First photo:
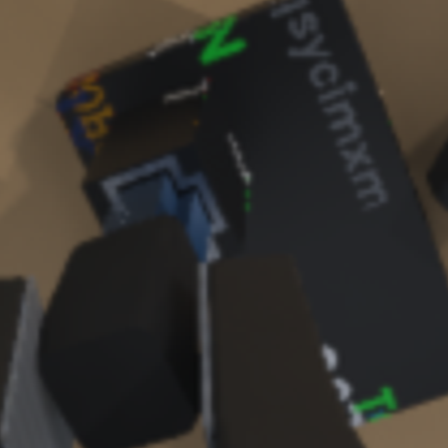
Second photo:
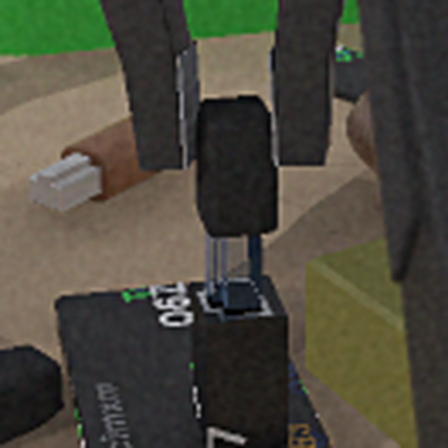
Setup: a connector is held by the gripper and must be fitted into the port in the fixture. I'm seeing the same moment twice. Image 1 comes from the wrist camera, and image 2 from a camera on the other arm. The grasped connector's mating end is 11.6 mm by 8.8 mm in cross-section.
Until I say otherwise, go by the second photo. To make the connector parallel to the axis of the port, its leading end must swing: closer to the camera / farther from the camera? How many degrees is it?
0.0 degrees

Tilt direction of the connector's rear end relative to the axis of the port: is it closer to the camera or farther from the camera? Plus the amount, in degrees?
0.0 degrees
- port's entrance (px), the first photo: (161, 219)
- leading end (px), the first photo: (161, 224)
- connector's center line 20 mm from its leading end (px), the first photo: (140, 304)
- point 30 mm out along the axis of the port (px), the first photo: (127, 349)
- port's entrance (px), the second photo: (238, 298)
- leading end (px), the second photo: (238, 293)
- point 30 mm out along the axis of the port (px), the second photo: (236, 149)
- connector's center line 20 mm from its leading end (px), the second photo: (236, 194)
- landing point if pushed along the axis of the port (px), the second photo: (238, 298)
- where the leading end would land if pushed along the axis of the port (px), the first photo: (162, 221)

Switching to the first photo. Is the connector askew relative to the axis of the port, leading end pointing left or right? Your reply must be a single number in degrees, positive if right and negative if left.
-0.1
